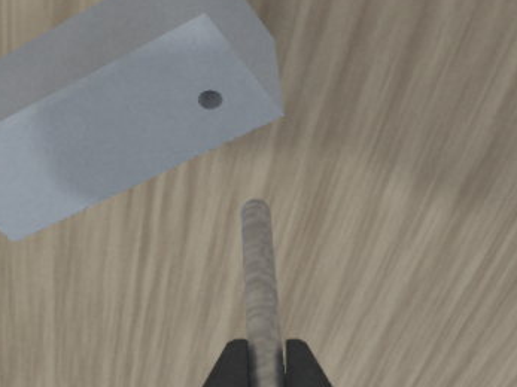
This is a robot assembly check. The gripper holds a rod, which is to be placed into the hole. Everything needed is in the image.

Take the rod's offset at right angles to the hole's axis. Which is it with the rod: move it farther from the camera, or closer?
Move it farther from the camera, 7 mm.
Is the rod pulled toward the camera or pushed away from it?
pulled
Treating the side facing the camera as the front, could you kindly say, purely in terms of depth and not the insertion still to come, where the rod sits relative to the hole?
In front of it
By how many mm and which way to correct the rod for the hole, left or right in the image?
6 mm left
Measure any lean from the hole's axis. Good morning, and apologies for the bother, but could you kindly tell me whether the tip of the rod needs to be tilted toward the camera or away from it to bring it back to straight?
Away
